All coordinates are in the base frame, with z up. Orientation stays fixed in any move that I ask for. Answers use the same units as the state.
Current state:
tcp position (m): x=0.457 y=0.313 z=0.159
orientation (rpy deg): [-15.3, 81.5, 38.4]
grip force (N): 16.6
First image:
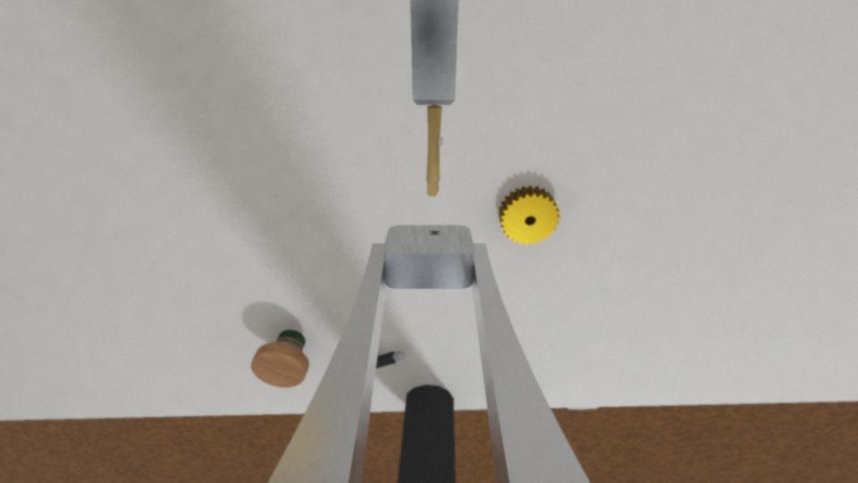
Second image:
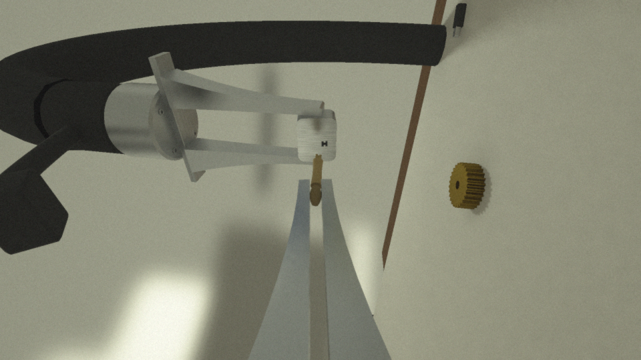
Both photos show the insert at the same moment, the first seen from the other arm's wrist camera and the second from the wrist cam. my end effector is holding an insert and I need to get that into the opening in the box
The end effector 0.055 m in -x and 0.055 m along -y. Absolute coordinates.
x=0.402 y=0.258 z=0.159
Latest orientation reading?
[-15.3, 81.5, 38.4]
